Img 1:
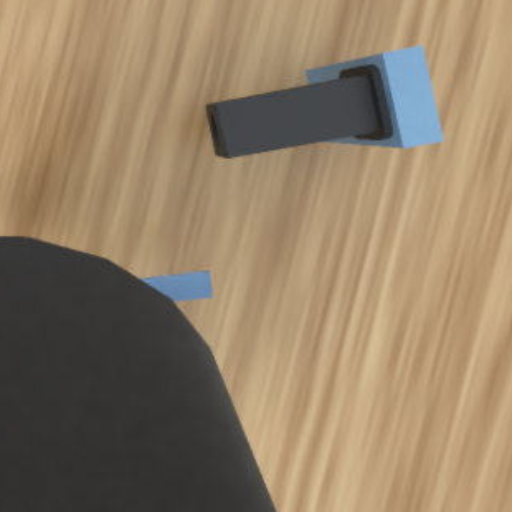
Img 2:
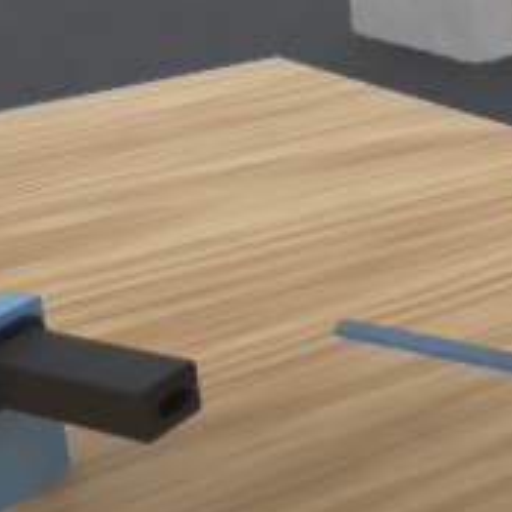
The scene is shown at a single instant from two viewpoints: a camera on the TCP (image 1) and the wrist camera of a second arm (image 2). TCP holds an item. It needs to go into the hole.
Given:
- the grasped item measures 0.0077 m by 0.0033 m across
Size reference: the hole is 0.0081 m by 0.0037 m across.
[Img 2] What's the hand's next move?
Tilt the item's tail end 2° away from the viewer, pivoting on its tip. Turn it 22° anticlockwise, as seen from its tail end. Move the item 17.2 mm toward the bottom of the picture and 31.7 mm toward the viewer. Then guide it straight in.
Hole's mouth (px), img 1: (215, 130)
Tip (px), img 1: (209, 284)
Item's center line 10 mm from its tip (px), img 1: (167, 288)
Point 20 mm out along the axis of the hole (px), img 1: (132, 146)
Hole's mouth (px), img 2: (174, 402)
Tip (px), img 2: (346, 328)
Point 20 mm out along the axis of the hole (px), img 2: (282, 427)
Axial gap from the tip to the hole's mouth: 8.3 mm
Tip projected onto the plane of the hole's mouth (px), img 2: (305, 320)
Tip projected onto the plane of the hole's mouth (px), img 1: (244, 278)

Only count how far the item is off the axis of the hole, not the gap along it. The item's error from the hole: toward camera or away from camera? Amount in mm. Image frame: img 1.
Away from camera, 9.0 mm.
